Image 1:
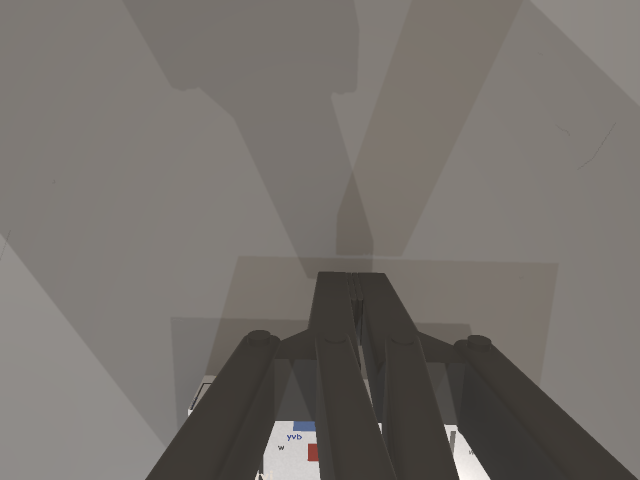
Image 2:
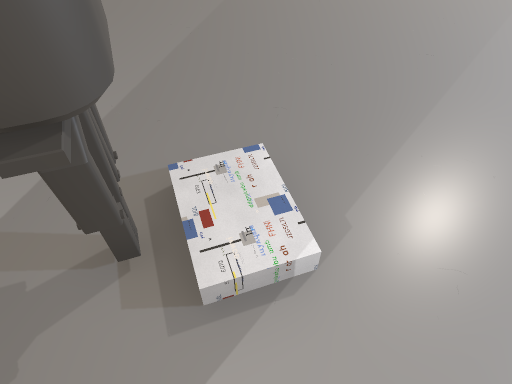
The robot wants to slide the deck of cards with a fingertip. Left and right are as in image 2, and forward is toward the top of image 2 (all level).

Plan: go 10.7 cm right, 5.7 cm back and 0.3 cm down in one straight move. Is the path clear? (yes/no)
no
